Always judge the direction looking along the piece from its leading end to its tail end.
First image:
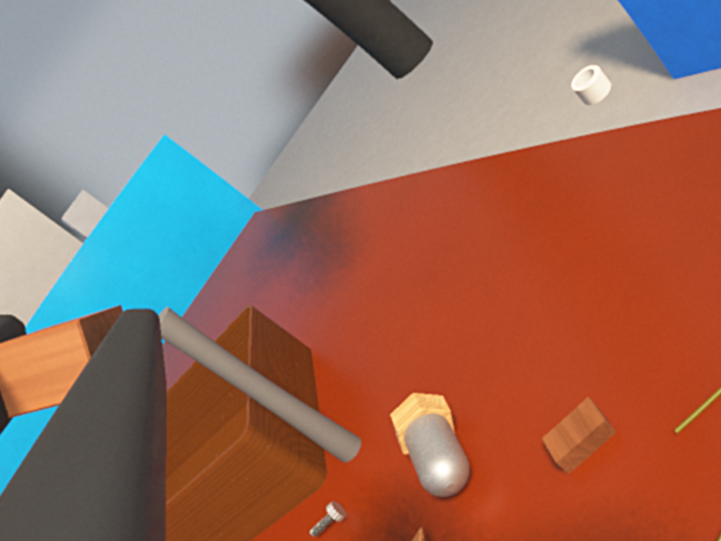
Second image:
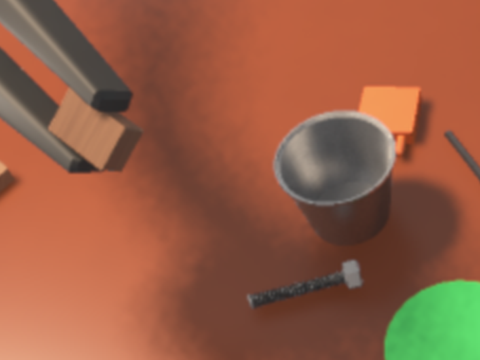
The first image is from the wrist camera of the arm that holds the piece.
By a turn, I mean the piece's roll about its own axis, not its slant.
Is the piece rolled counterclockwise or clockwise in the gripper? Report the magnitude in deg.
Clockwise, 13.9°
